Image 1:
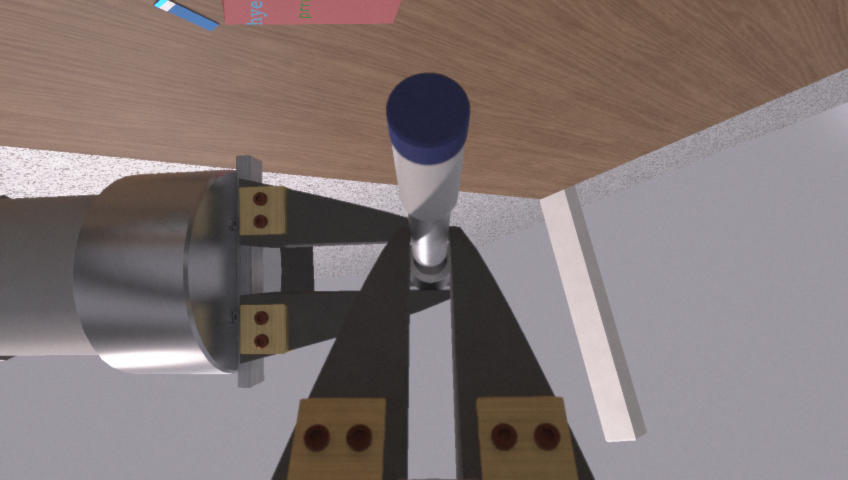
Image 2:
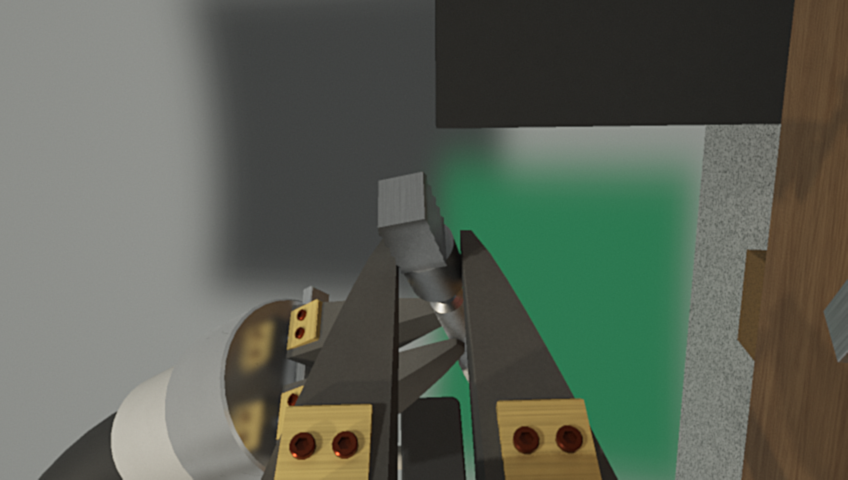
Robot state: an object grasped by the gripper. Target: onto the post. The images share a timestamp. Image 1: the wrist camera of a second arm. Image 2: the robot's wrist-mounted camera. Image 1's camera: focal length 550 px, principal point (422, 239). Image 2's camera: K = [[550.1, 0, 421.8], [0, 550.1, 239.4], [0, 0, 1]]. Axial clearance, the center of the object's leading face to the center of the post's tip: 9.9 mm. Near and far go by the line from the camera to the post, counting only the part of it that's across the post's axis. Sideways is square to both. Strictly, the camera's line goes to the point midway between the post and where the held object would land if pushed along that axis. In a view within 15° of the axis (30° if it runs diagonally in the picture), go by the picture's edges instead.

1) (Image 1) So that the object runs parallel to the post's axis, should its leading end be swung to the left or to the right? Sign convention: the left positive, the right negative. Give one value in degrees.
0
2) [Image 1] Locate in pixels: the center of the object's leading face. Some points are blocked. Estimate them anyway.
(430, 258)
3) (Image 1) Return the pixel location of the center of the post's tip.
(429, 251)
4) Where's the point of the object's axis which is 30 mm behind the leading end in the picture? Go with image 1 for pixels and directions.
(430, 277)
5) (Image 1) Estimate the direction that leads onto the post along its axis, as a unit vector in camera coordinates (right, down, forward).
[-0.02, -0.28, -0.96]
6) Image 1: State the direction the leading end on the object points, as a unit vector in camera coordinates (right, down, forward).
[-0.02, -0.29, -0.96]
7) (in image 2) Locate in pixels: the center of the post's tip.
(445, 293)
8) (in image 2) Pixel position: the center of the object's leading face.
(438, 277)
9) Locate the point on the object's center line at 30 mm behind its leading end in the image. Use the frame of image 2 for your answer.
(410, 218)
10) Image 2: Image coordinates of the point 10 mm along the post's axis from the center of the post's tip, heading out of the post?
(437, 277)
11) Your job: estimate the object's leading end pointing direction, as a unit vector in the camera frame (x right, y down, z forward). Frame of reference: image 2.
[0.26, 0.54, 0.80]
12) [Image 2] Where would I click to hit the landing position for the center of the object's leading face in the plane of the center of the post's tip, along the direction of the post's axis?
(445, 292)
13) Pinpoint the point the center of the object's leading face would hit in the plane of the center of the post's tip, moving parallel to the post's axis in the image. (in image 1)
(430, 251)
